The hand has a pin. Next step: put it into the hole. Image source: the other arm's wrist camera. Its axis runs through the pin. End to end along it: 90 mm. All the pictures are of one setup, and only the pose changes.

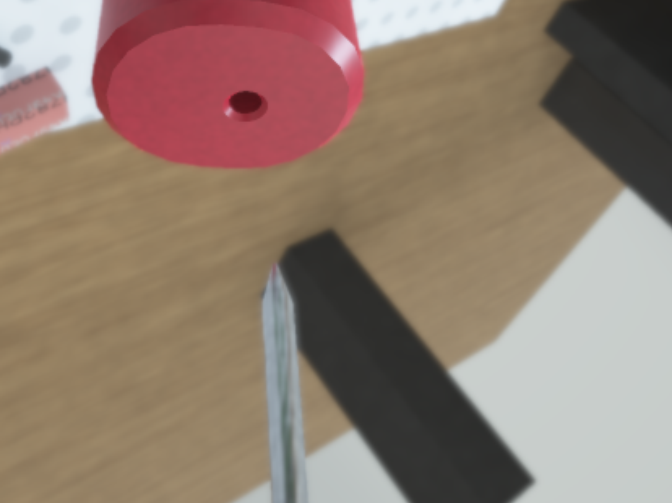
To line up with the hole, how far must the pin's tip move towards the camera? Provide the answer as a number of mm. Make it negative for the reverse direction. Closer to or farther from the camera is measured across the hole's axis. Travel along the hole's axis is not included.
1

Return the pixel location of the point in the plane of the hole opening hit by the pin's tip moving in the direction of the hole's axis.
[266, 113]

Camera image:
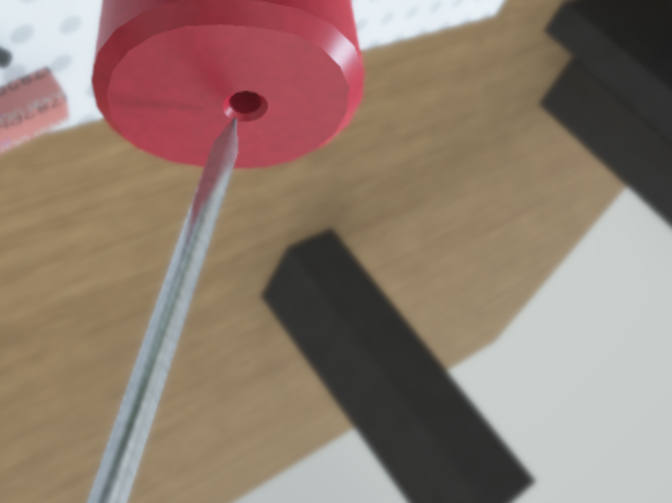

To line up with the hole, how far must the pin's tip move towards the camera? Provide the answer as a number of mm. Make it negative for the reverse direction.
0

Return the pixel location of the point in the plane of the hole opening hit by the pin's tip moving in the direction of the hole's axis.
[234, 111]

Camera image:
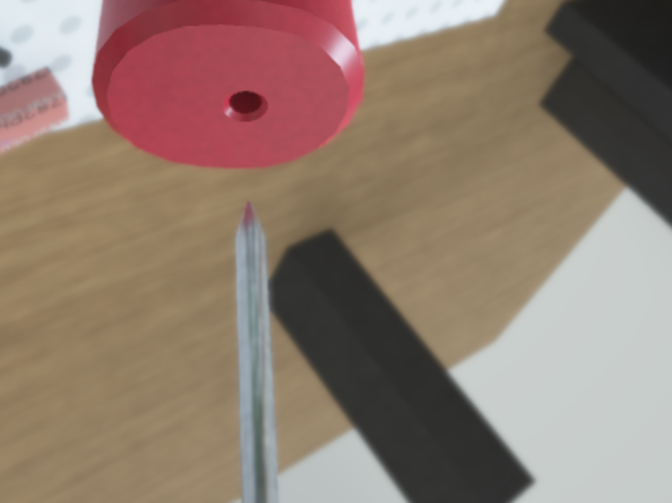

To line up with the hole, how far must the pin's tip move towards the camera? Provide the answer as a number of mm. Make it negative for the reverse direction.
0

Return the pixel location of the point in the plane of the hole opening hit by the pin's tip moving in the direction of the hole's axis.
[245, 106]

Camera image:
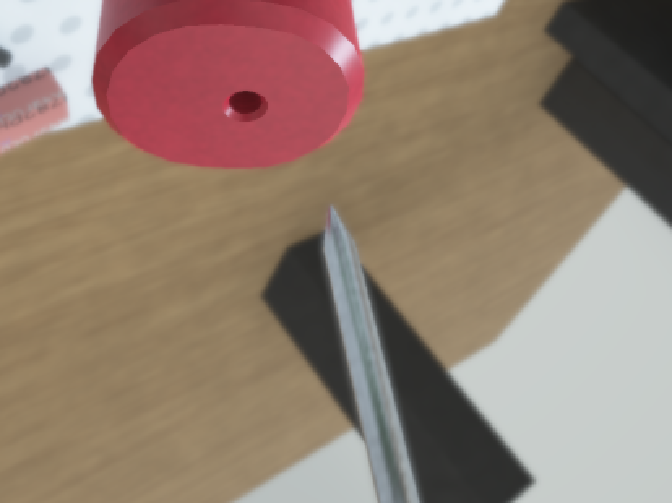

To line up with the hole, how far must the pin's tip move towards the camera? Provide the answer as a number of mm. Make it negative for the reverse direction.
-3

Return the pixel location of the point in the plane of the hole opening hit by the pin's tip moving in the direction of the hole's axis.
[314, 73]

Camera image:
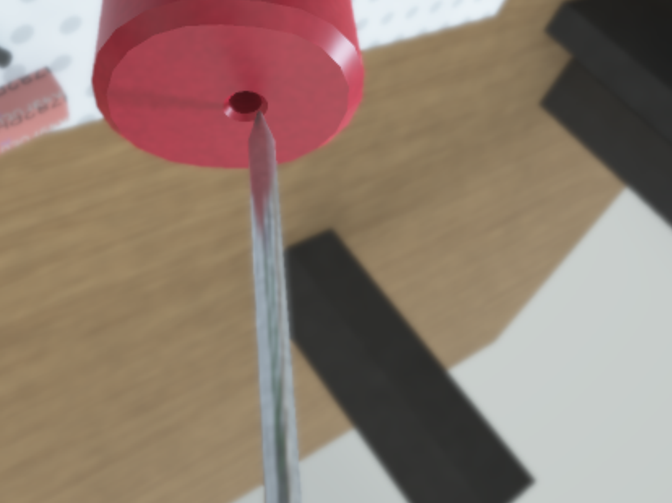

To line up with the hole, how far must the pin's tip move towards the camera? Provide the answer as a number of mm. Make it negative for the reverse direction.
0

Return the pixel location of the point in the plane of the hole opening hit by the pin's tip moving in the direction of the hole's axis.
[259, 110]

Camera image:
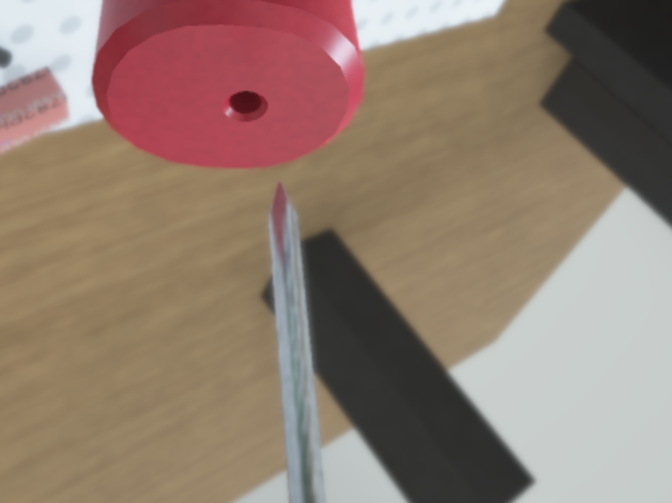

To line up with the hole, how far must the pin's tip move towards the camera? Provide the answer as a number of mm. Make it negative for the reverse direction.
1

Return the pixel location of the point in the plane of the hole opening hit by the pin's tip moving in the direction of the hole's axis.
[275, 116]

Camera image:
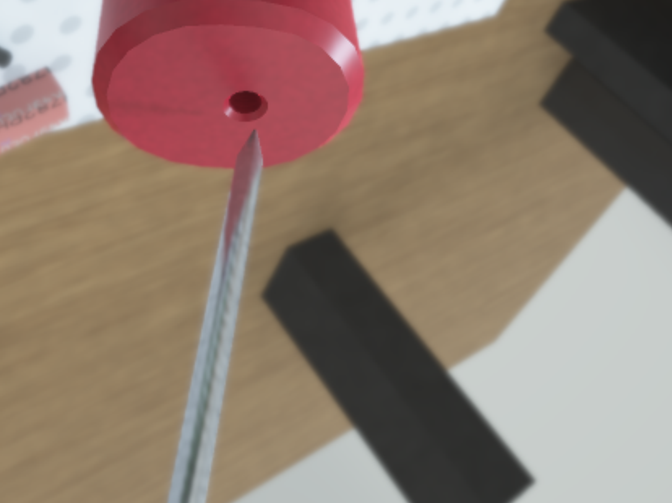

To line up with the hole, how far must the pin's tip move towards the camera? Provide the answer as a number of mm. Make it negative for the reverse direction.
1

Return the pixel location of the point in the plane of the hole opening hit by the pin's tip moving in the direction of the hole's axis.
[254, 118]

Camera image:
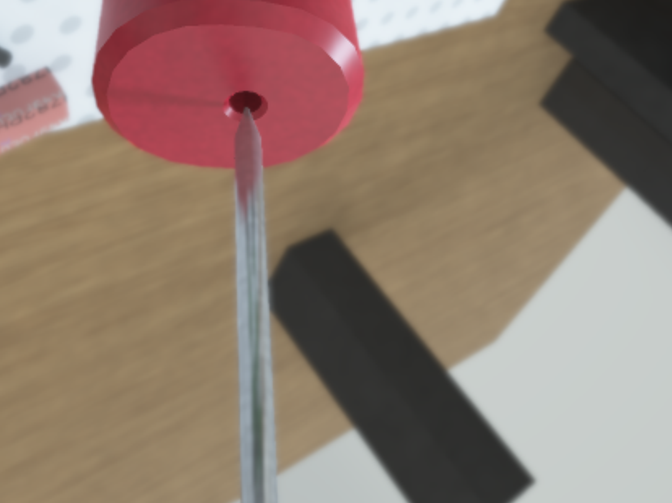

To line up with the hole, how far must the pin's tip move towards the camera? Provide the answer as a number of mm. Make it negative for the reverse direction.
0

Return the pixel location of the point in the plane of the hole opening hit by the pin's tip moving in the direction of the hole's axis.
[246, 106]
